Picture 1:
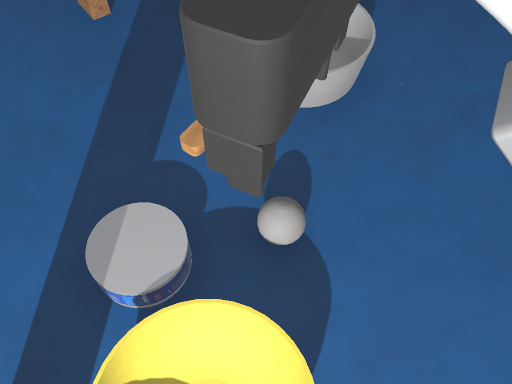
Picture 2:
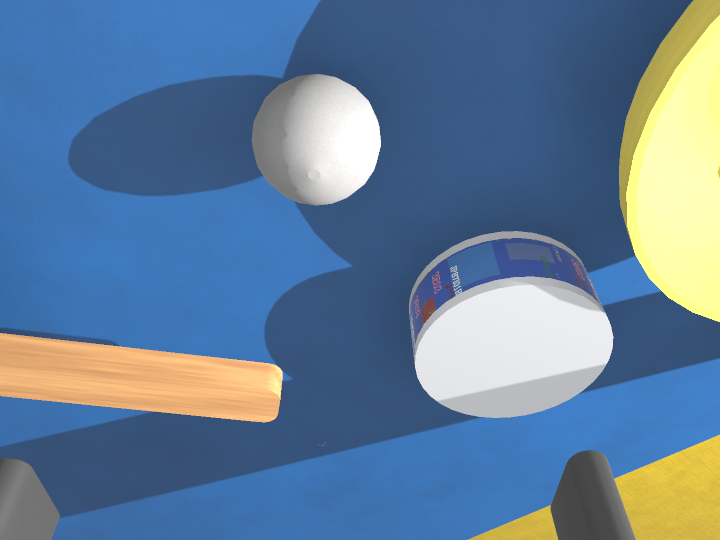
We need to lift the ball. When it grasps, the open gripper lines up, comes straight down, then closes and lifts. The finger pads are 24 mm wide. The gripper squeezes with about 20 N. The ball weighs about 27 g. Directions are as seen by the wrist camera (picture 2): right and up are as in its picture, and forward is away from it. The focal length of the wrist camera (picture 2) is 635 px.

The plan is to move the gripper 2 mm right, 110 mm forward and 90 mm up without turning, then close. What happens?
It's held firmly, and lifts cleanly.
